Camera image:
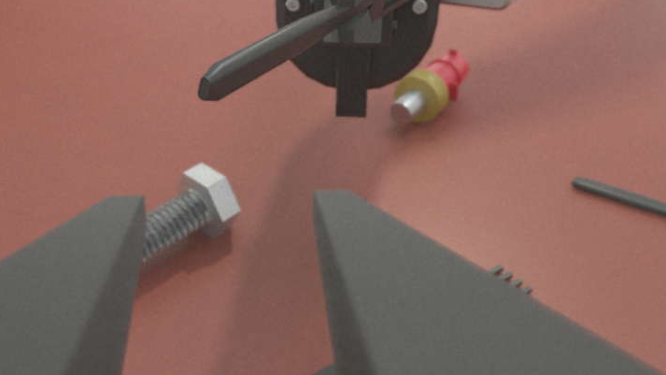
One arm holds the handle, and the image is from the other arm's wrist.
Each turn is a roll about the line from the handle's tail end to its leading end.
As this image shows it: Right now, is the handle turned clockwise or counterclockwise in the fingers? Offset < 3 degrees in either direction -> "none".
Clockwise
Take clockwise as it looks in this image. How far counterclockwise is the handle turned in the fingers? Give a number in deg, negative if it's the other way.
-19.6
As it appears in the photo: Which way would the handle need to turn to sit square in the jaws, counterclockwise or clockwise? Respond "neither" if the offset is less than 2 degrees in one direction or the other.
Counterclockwise
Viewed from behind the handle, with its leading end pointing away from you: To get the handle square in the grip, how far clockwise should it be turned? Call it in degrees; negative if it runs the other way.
+19.6
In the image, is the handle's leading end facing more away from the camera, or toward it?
Toward
